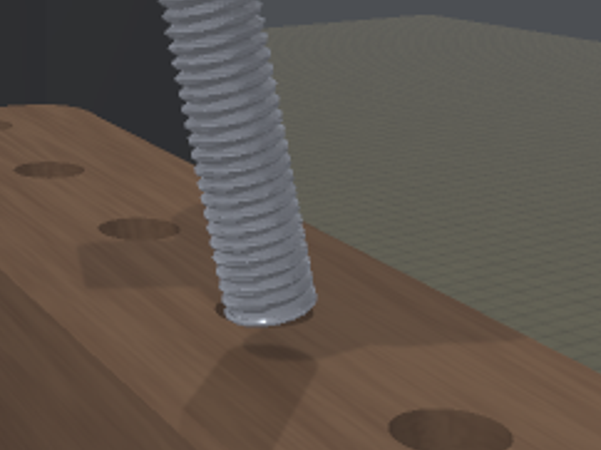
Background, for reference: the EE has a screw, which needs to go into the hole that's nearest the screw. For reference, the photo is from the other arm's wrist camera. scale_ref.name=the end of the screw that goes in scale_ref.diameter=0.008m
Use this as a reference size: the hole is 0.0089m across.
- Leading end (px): (271, 308)
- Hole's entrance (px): (264, 310)
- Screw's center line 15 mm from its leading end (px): (237, 138)
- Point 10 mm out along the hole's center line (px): (268, 203)
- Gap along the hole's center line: 3.6 mm
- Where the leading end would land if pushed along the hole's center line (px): (269, 348)

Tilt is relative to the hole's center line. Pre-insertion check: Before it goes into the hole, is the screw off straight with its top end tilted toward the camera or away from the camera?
Its top end is tilted 5° toward the camera.

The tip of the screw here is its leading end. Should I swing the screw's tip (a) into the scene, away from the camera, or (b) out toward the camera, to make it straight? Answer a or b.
b

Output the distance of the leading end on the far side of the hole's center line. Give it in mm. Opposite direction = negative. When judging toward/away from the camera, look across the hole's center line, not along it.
-9.9

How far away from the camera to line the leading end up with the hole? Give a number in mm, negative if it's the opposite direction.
9.9

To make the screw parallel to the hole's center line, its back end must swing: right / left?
Right
